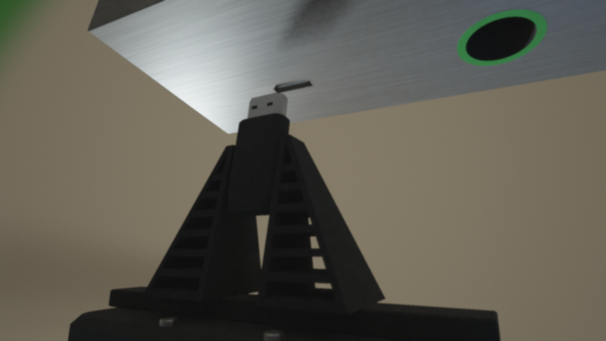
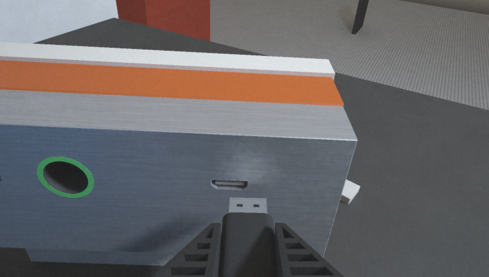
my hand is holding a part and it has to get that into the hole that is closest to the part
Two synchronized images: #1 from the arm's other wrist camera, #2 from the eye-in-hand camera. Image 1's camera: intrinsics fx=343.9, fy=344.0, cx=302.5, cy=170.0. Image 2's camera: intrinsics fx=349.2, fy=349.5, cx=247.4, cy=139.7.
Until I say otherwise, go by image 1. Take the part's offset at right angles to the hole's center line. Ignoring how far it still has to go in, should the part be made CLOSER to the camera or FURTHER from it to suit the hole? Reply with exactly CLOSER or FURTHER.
CLOSER
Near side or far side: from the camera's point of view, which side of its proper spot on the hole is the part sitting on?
Far side
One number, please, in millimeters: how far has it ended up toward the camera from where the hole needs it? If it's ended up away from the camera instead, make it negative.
-1.2 mm
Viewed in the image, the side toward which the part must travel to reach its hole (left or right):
Right
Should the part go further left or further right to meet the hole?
right
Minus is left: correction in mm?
8.0 mm
